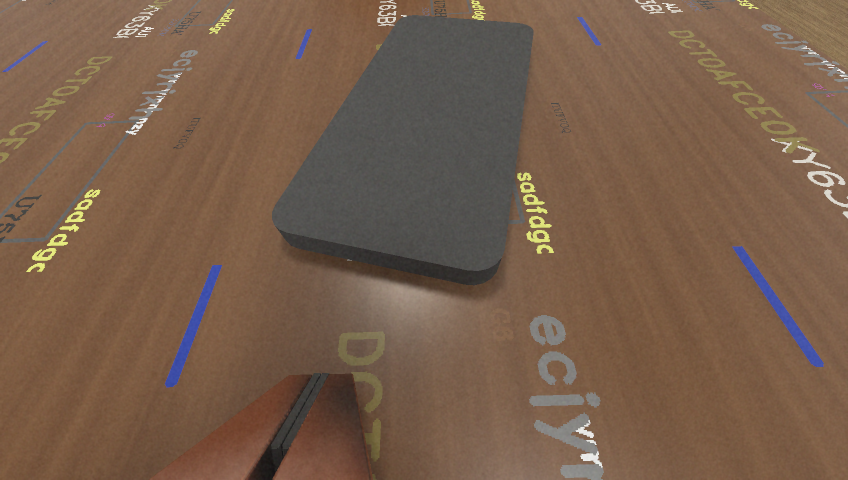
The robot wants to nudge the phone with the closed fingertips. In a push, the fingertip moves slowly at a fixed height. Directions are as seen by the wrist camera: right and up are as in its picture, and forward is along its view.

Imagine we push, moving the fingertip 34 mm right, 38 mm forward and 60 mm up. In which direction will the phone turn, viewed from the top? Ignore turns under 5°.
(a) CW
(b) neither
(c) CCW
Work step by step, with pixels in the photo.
The push goes from [324, 397] to [448, 185].
In the photo, it goes mostly up.
The center of mass is at [434, 108].
The push's line passes right of the center of mass.
Pushing up, right of the center of mass, turns it counterclockwise.
Answer: c

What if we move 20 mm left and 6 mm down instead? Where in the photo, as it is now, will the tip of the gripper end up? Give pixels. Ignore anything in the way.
[245, 423]

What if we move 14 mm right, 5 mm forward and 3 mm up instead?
[382, 376]
